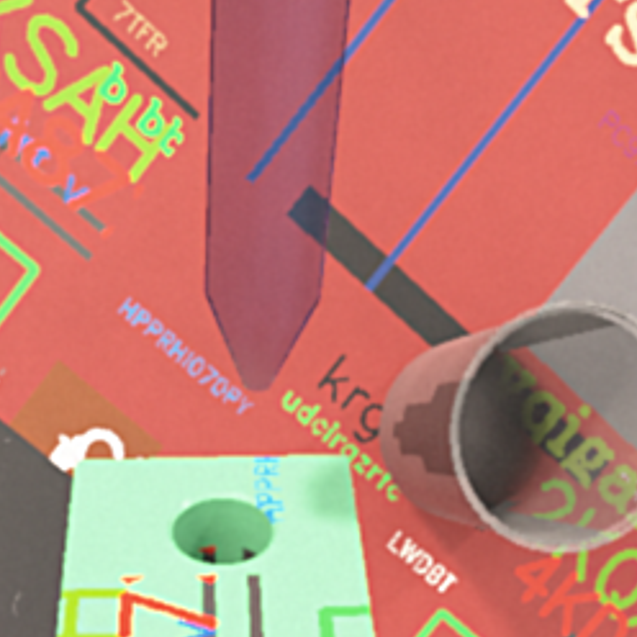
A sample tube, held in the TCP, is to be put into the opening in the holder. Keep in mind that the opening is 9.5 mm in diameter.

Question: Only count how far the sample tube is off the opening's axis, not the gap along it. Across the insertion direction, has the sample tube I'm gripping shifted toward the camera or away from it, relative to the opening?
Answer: It has shifted toward the camera.
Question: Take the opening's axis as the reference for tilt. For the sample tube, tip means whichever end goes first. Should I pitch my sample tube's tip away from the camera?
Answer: Yes.
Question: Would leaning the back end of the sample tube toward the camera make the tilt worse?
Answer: No
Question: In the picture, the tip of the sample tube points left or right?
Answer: left
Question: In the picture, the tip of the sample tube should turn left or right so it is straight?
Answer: right
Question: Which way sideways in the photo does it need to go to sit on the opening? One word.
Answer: left
